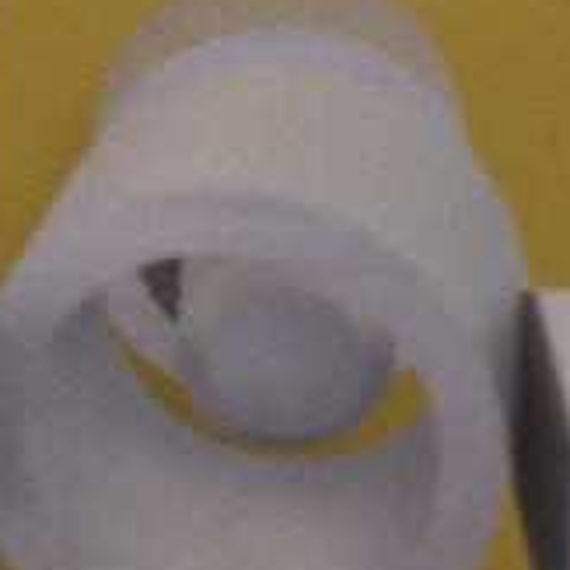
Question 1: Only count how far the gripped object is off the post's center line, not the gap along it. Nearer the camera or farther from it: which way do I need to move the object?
Farther from it.
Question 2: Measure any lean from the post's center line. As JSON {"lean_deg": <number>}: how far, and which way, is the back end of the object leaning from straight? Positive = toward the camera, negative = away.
{"lean_deg": -3}
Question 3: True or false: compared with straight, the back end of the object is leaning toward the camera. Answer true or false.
false
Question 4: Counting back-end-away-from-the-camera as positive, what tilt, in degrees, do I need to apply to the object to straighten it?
-3 degrees
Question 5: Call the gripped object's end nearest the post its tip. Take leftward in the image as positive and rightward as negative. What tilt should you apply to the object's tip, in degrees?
9°
